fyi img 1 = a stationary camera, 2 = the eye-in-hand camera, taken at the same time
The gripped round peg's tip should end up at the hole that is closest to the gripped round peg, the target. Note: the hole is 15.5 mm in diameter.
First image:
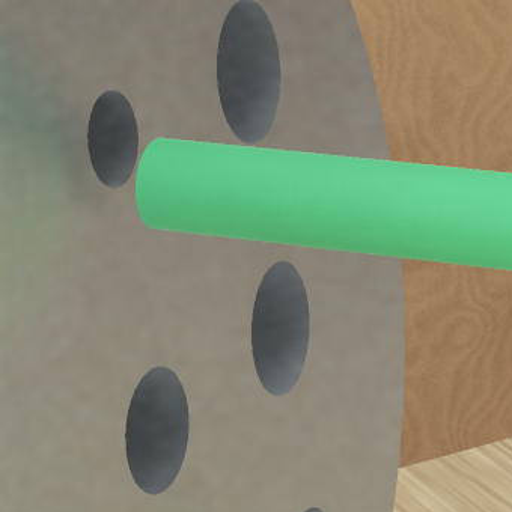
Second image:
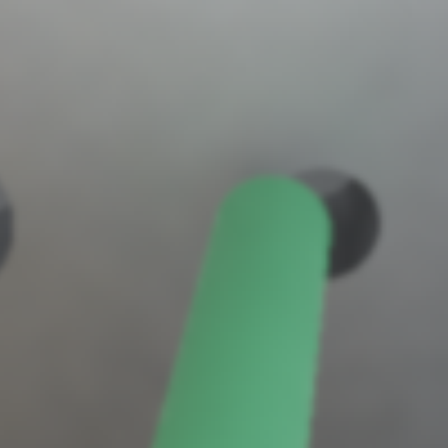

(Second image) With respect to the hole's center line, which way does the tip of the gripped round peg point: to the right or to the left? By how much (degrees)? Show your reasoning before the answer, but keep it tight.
Tip at (271, 230)
50 mm back along its center line: (238, 406)
If it were straight, that would be at (284, 406)
The difference has a component of 45.2 px to the left
At about 10.12 px/mm, that's 45.2 / 10.12 = 4.5 mm
Its tail end leans asin(4.5 / 50) = 5° that way, so its tip points to the right
=> Right, 5 deg

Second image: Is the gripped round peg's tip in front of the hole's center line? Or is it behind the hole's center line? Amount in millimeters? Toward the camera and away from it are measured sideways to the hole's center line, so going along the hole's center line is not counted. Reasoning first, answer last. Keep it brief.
The second image: tip at (271, 230), hole at (320, 225)
The first image: tip at (157, 183), hole at (113, 139)
Let g be the gap along the axis, d the offset away from the second image's camera, and s the offset to the right in the second image
s ≈ -6.2 mm
In the second image it looks -0.2 mm out along the axis: 0.35 g + 0.94 d + 0.04 s = -0.2
In the first image it looks 6.6 mm out along the axis: 0.86 g + 0.48 d - 0.18 s = 6.6
Solving: g = 8.0 mm, d = -2.9 mm
=> In front, 2.9 mm

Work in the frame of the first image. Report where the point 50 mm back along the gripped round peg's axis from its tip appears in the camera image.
(458, 216)

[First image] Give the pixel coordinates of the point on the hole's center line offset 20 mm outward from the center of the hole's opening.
(227, 139)

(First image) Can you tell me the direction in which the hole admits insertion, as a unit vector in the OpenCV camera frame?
[-0.95, -0.04, 0.32]

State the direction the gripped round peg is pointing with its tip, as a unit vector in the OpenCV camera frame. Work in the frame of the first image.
[-0.95, -0.13, 0.28]

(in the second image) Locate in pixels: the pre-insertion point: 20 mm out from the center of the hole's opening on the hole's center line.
(329, 283)

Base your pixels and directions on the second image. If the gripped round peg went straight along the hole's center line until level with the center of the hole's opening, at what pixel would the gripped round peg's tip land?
(270, 208)

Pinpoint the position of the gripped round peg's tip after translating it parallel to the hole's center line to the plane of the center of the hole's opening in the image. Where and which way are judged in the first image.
(112, 182)
